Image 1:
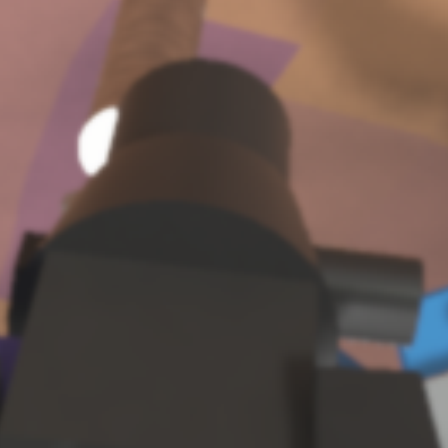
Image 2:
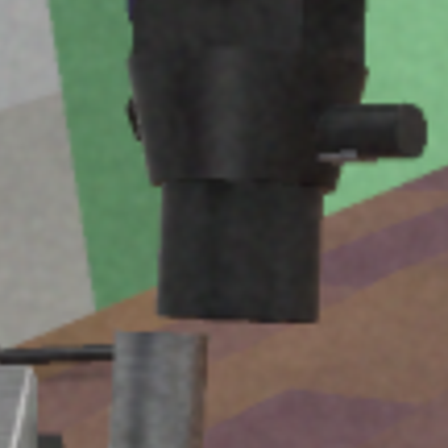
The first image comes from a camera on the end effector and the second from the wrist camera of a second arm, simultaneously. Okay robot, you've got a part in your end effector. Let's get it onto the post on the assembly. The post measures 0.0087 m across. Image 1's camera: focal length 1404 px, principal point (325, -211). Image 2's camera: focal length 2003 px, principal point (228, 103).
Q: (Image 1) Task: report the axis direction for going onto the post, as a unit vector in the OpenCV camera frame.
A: [0.00, -0.36, 0.93]
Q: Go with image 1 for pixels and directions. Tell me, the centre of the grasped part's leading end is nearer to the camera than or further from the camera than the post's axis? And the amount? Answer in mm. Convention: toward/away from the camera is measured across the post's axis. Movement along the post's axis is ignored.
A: nearer, 3.9 mm
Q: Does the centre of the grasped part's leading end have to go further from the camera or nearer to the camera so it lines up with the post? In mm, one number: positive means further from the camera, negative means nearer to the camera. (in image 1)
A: 3.9
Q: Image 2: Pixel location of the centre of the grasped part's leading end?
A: (236, 321)
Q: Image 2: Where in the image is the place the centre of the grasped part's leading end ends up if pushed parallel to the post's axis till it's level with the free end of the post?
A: (236, 335)
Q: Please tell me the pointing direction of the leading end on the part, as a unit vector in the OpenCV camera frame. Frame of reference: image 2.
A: [-0.04, 0.99, -0.12]
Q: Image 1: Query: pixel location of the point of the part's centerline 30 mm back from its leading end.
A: (162, 407)
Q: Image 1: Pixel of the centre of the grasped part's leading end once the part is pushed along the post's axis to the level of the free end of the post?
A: (203, 123)
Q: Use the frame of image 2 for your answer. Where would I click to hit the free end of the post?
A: (161, 332)
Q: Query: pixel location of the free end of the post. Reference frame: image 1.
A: (131, 150)
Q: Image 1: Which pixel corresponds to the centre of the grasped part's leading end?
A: (202, 133)
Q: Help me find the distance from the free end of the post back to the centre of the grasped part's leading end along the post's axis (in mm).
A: 1.4 mm
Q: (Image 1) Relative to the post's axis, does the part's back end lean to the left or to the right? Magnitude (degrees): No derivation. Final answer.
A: 0.0°
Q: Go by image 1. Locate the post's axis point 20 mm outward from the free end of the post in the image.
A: (95, 316)
